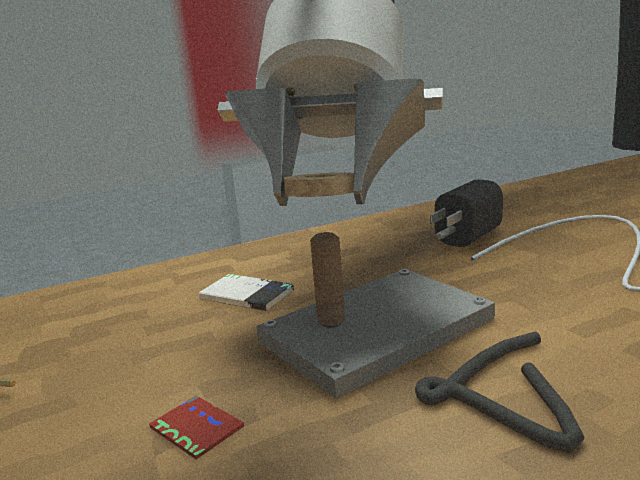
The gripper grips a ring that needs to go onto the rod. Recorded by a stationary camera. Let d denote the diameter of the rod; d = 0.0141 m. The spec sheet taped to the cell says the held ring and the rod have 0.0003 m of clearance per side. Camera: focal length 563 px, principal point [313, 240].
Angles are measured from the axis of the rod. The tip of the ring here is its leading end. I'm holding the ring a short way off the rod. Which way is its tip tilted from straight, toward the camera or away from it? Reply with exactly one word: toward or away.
toward
